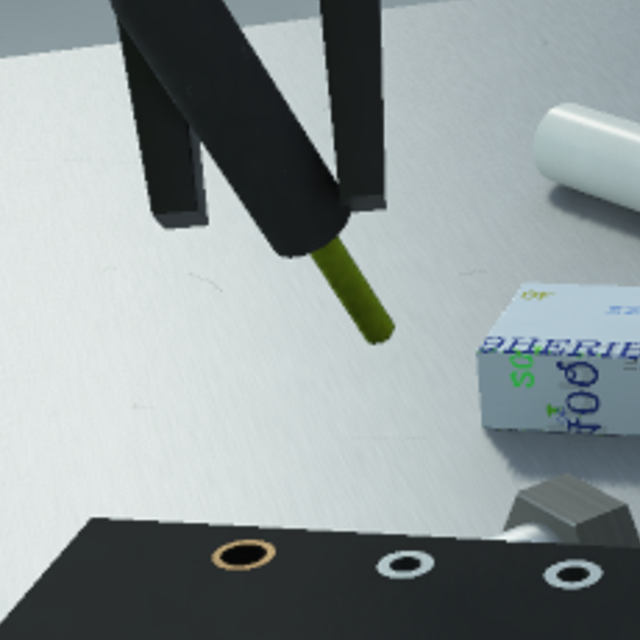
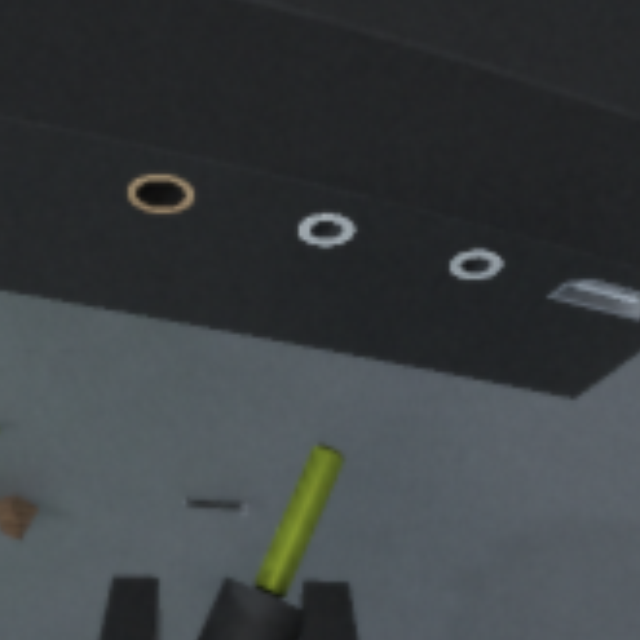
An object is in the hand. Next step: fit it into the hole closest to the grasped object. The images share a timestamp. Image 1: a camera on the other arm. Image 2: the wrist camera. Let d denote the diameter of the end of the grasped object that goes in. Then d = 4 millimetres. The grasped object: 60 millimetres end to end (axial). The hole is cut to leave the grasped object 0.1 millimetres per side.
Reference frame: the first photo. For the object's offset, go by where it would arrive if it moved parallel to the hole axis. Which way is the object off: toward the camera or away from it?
Away from the camera, 1.3 mm.
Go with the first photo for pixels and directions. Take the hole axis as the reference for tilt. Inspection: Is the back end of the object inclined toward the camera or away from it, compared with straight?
The back end is inclined 15° toward the camera.
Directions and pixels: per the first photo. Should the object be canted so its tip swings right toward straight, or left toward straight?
Left
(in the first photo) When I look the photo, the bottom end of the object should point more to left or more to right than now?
left
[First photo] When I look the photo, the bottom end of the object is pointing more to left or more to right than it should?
right
